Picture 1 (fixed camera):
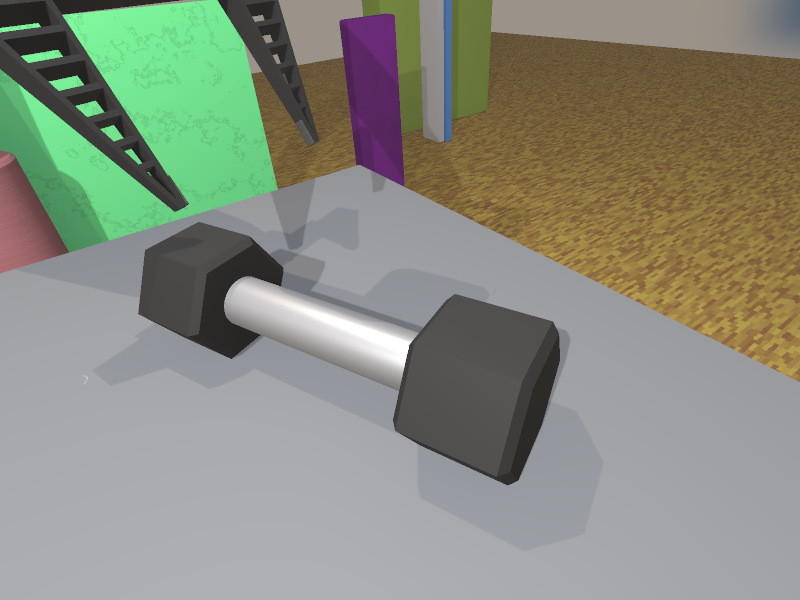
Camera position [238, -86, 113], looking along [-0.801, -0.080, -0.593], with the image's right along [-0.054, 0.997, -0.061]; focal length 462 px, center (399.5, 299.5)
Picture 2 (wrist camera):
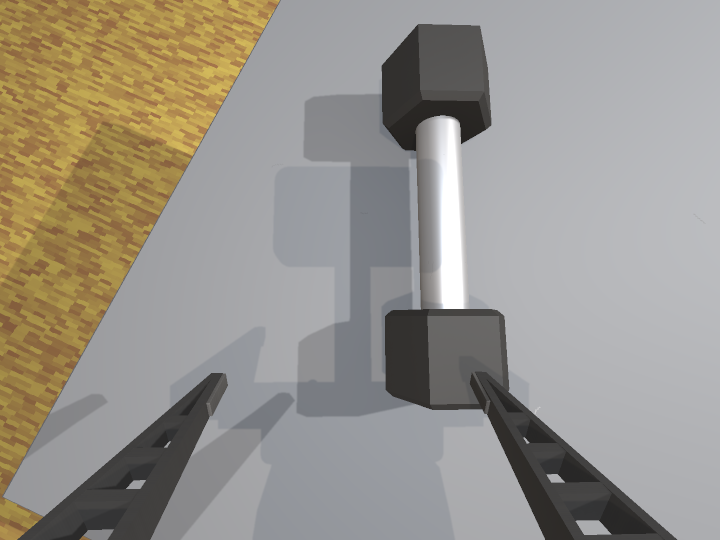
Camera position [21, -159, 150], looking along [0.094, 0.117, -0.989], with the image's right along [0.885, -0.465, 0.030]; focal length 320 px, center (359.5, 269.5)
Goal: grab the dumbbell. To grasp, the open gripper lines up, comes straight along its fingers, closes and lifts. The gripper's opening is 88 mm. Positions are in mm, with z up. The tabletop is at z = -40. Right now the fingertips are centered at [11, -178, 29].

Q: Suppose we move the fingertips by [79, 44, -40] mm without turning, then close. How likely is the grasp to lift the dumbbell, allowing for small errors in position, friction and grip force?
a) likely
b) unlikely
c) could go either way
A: c

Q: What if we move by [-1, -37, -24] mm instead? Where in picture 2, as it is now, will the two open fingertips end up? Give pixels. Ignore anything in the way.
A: [282, 451] and [490, 448]

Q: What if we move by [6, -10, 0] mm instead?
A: [255, 397] and [499, 395]
